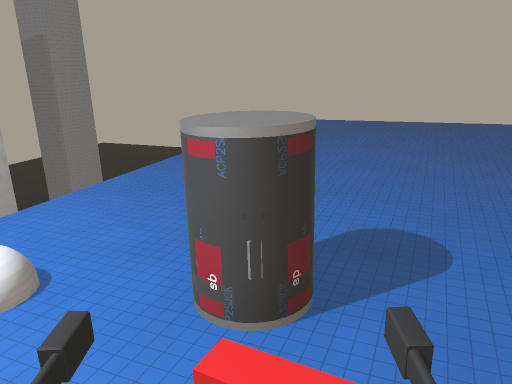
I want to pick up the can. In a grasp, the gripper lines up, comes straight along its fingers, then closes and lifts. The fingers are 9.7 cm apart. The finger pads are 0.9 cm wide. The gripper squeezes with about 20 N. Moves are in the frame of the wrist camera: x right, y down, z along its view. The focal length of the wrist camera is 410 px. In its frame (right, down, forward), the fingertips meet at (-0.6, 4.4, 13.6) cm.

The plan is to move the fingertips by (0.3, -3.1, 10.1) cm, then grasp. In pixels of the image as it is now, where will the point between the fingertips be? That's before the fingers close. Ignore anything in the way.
(250, 214)

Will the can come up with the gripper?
Yes.

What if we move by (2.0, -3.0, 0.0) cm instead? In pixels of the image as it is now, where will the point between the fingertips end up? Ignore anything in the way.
(298, 232)

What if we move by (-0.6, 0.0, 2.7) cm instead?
(224, 302)

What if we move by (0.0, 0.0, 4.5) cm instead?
(242, 291)

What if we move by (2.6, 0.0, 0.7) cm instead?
(314, 317)
